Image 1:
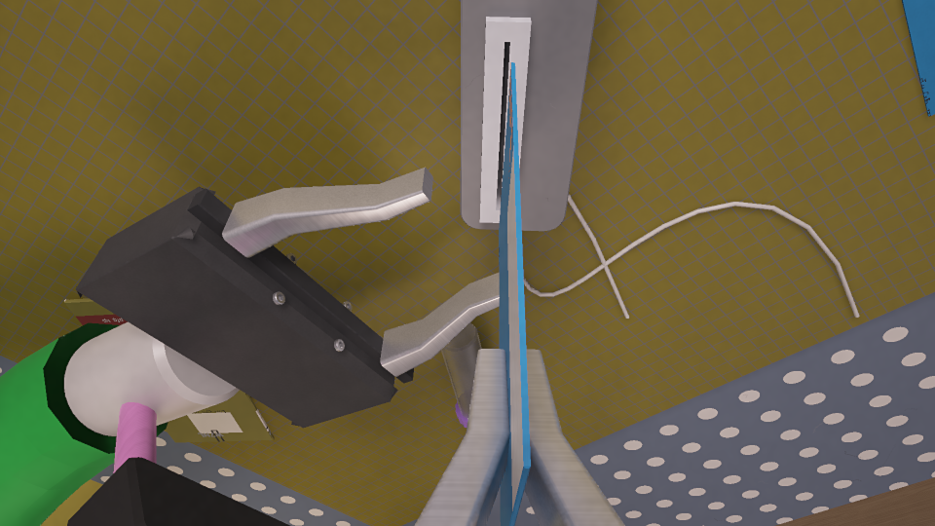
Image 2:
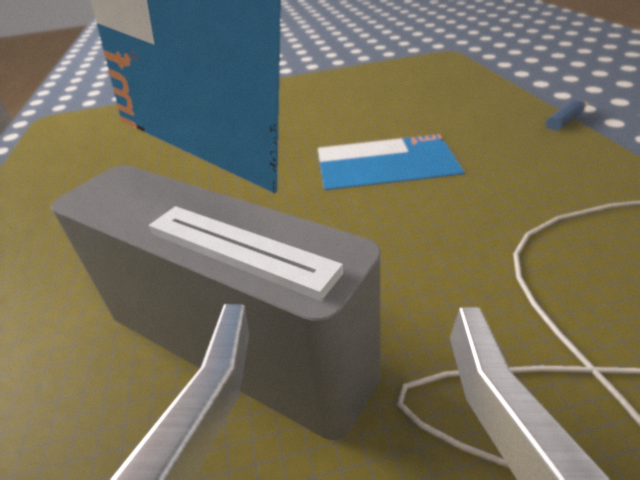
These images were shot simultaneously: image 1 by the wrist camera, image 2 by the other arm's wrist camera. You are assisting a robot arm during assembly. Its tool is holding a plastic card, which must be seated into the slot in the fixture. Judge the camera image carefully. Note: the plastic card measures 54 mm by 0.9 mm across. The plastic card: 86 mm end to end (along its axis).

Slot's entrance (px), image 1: [502, 135]
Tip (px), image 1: [505, 158]
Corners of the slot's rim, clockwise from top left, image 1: [504, 44], [510, 45], [500, 208], [495, 208]
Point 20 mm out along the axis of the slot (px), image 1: [502, 171]
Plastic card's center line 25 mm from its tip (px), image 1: [507, 234]
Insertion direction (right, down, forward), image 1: [0.04, -0.66, 0.75]
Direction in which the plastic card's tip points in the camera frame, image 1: [0.03, -0.79, 0.62]
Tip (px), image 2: [193, 154]
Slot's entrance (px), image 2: [237, 243]
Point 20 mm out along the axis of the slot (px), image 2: [222, 185]
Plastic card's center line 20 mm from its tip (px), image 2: [183, 82]
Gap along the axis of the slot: 27 mm
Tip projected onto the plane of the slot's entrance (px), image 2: [217, 234]
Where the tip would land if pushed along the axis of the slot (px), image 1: [504, 108]

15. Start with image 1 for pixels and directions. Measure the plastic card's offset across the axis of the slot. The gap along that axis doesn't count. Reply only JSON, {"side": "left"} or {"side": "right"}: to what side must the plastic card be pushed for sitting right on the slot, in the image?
{"side": "left"}

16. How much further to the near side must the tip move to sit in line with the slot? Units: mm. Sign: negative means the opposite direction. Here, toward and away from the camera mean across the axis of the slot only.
-8

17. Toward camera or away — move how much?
8 mm away from the camera.

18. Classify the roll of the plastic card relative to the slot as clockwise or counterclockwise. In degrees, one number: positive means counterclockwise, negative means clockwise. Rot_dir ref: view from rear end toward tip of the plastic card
0

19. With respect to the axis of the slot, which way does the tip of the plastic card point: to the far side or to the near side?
Near side

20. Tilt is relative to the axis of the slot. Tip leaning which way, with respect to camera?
Toward the camera.

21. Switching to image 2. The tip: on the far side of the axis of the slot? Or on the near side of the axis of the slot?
Far side

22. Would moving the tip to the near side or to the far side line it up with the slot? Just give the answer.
Near side

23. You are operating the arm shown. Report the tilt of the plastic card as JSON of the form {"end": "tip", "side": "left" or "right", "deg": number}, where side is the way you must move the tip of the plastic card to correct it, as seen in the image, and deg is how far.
{"end": "tip", "side": "right", "deg": 7}

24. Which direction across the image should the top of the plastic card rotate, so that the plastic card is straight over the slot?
Left
